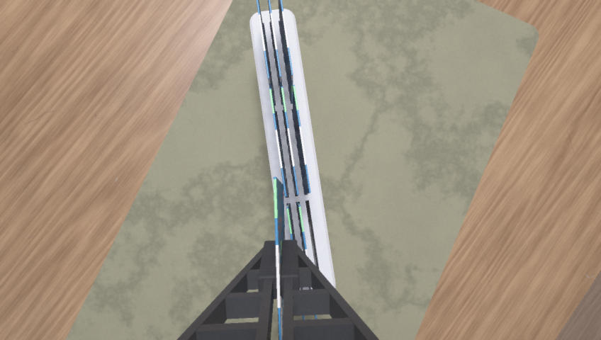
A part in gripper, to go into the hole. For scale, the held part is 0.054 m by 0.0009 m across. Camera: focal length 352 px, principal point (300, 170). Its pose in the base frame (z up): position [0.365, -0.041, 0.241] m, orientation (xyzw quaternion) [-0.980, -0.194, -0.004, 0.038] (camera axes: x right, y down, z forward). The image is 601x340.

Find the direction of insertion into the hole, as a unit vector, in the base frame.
[0.00, 0.00, -1.00]

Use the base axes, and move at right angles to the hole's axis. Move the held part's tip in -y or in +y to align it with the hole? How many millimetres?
1.9 mm -y

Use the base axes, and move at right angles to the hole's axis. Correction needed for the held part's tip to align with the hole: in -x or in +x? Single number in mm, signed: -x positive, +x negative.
-19.9
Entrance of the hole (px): (313, 244)

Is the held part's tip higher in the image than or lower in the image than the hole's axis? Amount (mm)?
9.3 mm higher

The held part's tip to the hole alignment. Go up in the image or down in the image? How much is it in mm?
9.3 mm down

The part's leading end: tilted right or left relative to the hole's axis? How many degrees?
0°
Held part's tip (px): (284, 234)
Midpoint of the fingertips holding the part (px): (281, 249)

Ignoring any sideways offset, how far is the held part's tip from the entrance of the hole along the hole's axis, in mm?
Hard to tell when looking along the axis: about 13 to 37 mm. A side view would help.

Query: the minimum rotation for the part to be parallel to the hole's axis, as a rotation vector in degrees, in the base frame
[0, 0, 0]
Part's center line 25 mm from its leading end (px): (283, 239)
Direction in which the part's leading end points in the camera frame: [-0.02, 0.07, 1.00]
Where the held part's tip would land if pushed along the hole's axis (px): (285, 229)

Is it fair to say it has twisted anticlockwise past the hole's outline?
No

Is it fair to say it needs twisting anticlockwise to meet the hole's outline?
Yes
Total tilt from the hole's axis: 0°
